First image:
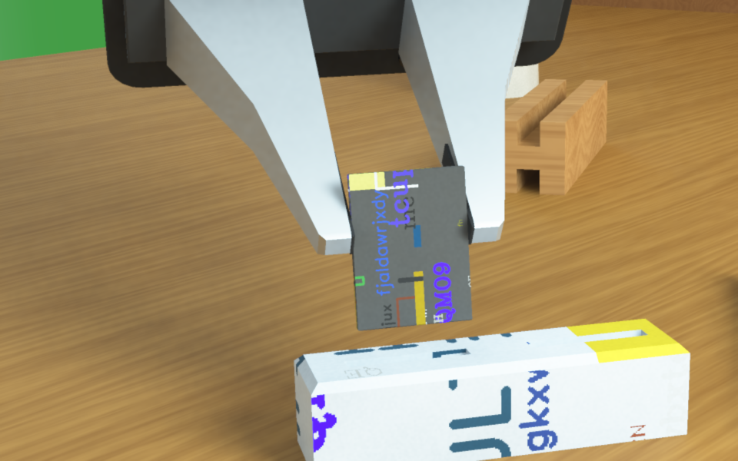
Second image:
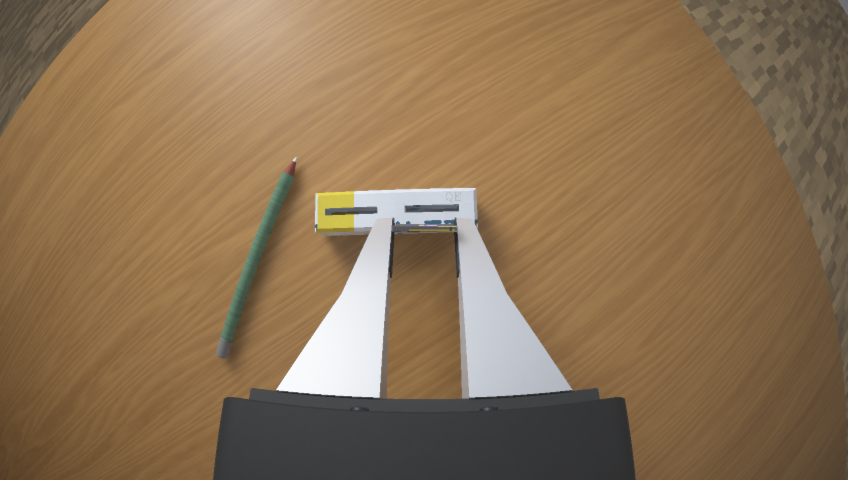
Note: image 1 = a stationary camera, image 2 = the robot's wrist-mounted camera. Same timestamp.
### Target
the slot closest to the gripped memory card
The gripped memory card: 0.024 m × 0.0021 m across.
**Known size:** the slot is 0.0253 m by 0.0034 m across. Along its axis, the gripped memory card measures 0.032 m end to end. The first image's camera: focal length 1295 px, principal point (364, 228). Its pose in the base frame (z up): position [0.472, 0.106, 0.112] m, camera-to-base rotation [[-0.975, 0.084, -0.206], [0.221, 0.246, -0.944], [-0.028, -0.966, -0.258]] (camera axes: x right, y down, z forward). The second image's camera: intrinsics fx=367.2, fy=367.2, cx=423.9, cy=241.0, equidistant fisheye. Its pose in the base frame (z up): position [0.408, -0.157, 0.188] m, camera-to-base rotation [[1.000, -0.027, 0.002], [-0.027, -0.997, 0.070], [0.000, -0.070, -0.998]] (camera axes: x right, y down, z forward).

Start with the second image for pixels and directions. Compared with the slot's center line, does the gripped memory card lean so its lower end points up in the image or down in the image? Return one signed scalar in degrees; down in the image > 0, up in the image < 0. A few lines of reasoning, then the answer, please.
Lower end at (424, 226)
30 mm back along its center line: (424, 228)
If it were straight, that would be at (424, 217)
The difference has a component of 11.3 px down in the image
At about 2.68 px/mm, that's 11.3 / 2.68 = 4.2 mm
Its back end leans asin(4.2 / 30) = 8° that way, so its lower end points up in the image
So: -8

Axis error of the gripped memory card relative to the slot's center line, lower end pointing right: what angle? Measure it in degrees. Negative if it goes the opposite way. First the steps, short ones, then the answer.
Lower end at (424, 226)
30 mm back along its center line: (424, 228)
If it were straight, that would be at (424, 217)
The difference has a component of 0.4 px right
At about 2.7 px/mm, that's 0.4 / 2.7 = 0.1 mm
Its back end leans asin(0.1 / 30) = 0° that way
So: 0

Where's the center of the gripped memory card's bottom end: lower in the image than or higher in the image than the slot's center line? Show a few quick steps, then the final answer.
Lower end at (424, 226), slot at (431, 208)
Gap along the axis ≈ 3.7 mm
Pushed straight in, it lands at (424, 227)
Its miss has a component of 18.8 px down in the image
Scale that way ≈ 2.14 px/mm
Offset = 18.8 / 2.14 = 8.8 mm
So: Lower
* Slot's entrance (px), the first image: (407, 357)
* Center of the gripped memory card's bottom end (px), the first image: (414, 324)
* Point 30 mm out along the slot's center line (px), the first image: (404, 212)
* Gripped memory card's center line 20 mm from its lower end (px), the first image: (409, 228)
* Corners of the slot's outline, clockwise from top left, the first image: (343, 361), (466, 348), (471, 354), (347, 367)
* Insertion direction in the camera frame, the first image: [0.03, 0.97, 0.26]
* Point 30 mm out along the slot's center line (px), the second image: (433, 195)
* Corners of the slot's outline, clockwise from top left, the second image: (404, 205), (458, 204), (459, 211), (404, 212)
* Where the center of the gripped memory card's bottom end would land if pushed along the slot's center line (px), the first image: (415, 341)
